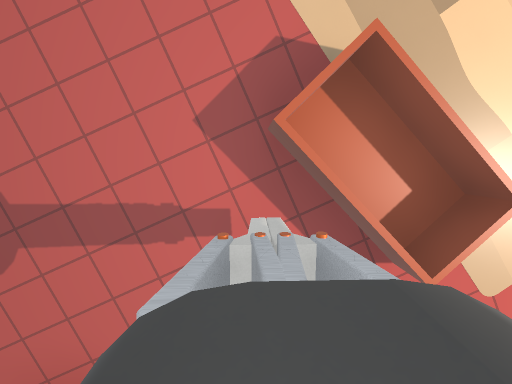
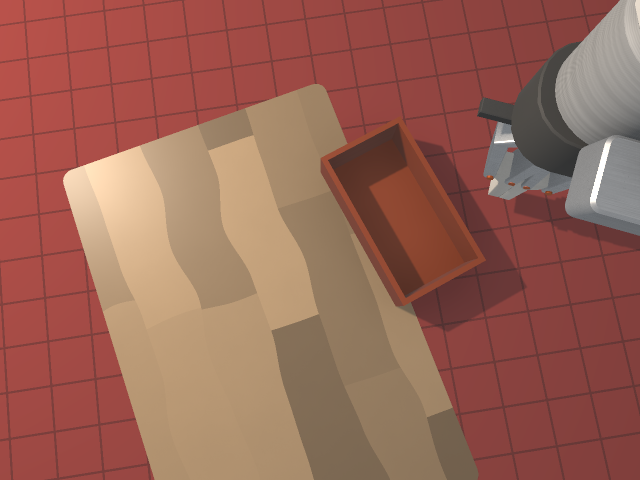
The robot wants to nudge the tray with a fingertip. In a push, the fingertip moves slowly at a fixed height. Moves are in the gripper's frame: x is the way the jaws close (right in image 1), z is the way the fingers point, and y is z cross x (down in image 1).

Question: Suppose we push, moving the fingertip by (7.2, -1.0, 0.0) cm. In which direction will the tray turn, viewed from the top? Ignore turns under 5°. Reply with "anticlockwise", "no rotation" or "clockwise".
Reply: anticlockwise

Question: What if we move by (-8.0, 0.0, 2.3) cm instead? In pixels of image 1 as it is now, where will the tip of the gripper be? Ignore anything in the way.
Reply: (137, 222)

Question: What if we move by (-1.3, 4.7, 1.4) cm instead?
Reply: (243, 296)

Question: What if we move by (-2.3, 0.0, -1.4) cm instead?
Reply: (222, 242)

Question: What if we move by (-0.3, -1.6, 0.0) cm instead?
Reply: (260, 203)
